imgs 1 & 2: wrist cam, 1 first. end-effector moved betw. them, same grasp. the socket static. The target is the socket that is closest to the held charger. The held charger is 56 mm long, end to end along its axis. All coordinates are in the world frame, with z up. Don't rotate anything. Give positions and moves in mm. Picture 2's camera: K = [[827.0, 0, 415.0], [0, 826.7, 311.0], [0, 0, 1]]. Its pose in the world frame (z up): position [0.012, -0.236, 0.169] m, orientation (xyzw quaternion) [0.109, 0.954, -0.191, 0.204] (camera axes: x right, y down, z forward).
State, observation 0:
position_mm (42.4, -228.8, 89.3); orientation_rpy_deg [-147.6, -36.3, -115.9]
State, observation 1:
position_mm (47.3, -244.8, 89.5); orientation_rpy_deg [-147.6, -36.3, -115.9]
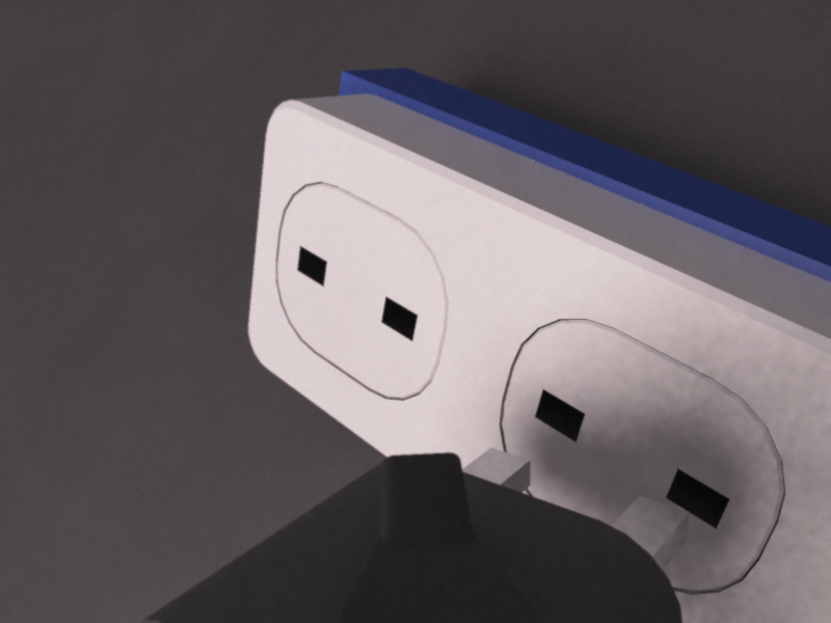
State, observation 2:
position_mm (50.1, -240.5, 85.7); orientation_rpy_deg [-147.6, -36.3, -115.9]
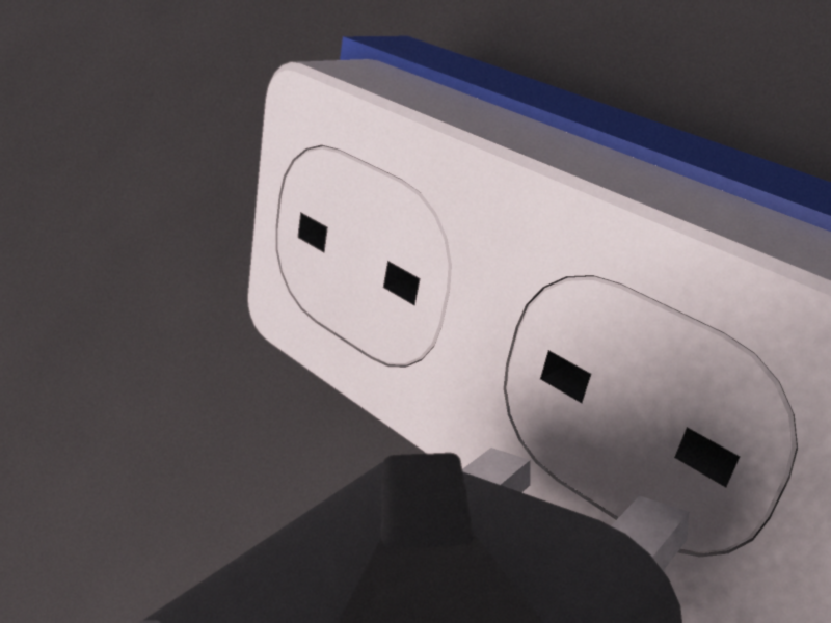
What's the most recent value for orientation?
[-147.6, -36.3, -115.9]
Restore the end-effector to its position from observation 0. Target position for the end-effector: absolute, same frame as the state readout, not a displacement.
(42.4, -228.8, 89.3)
